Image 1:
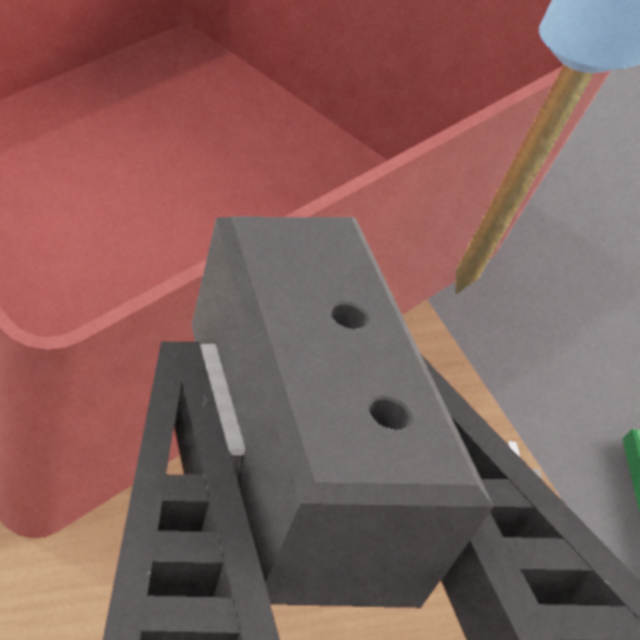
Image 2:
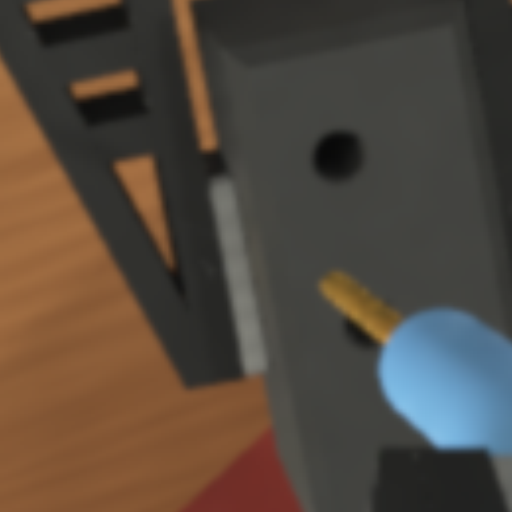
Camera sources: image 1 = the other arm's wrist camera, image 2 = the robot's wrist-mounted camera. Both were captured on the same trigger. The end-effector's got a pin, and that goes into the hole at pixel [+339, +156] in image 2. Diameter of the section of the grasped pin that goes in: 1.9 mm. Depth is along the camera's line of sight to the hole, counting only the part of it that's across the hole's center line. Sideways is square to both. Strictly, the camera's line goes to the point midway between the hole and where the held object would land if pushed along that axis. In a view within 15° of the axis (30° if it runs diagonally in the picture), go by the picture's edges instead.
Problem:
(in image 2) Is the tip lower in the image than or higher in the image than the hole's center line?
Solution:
lower
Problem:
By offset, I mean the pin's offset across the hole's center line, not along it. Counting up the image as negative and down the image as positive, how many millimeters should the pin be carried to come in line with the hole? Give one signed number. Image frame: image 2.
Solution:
-5.5 mm
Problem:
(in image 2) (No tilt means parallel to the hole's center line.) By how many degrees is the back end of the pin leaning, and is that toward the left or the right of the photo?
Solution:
2.1°, toward the right.
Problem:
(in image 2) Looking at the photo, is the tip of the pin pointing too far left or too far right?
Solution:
It's pointing too far left.
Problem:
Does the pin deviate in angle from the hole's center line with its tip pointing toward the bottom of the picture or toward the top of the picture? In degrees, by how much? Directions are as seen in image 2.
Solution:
7.2 deg down
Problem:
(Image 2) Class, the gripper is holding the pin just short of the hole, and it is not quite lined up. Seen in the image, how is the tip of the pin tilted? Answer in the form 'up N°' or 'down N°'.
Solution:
down 7.2°
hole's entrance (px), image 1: (389, 412)
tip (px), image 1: (456, 292)
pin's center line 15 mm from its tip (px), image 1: (519, 177)
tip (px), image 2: (326, 278)
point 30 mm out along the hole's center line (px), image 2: (434, 281)
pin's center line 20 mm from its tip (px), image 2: (402, 337)
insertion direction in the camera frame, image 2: [0.08, -0.23, 0.97]
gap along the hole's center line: 12.0 mm
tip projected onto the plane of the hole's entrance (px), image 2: (295, 229)
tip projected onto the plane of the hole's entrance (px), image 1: (414, 375)
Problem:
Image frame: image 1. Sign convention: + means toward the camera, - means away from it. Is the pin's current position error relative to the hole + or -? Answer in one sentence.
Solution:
The error is -.
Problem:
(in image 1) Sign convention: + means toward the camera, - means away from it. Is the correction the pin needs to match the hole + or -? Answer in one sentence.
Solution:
The correction is +.
